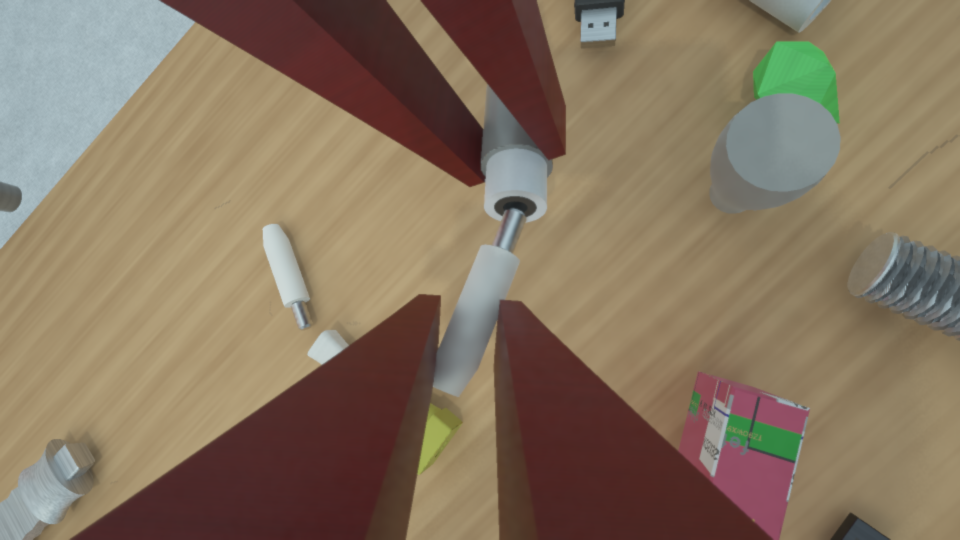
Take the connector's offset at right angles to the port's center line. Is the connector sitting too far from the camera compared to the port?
No
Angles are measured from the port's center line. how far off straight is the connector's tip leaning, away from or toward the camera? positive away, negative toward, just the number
-9°
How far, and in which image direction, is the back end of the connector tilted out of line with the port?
19° to the left
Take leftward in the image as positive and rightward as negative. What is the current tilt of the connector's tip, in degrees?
-19°
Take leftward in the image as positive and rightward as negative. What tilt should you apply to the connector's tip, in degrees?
19°
